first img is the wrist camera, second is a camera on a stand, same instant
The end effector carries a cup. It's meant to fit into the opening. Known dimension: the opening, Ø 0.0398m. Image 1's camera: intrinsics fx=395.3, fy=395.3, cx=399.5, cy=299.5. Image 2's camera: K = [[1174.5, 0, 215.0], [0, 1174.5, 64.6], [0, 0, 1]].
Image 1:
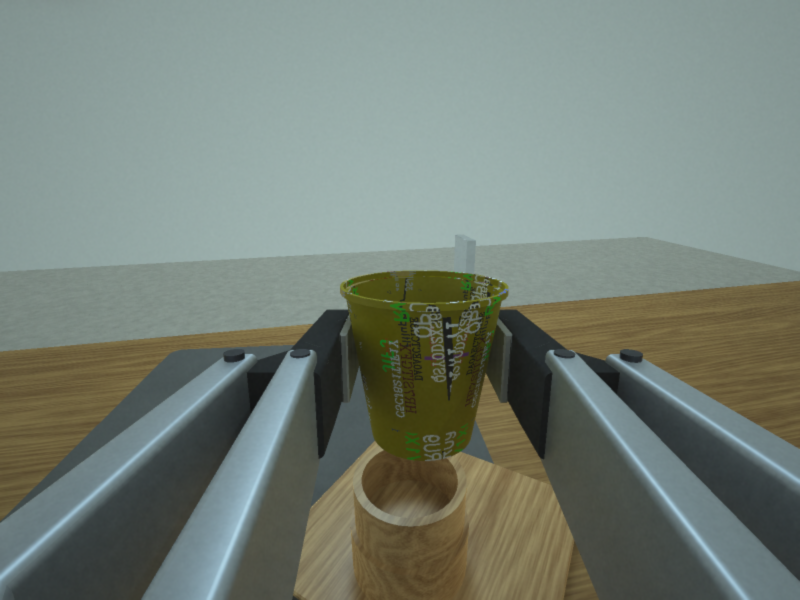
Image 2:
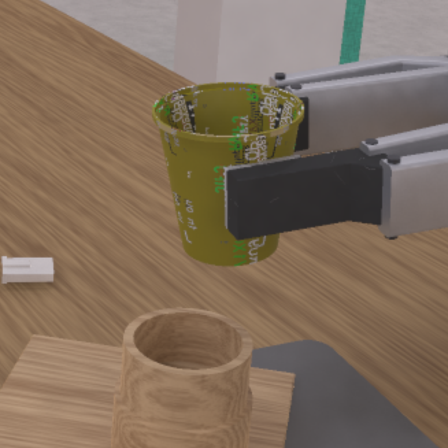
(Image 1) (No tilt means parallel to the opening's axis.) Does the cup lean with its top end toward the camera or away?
away
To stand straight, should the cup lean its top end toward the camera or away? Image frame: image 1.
toward
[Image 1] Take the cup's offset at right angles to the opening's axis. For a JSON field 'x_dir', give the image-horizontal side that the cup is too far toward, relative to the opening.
right
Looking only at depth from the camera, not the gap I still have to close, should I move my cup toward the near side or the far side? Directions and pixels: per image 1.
Toward the far side.
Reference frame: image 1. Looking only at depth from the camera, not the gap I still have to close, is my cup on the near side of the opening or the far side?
It's on the near side.
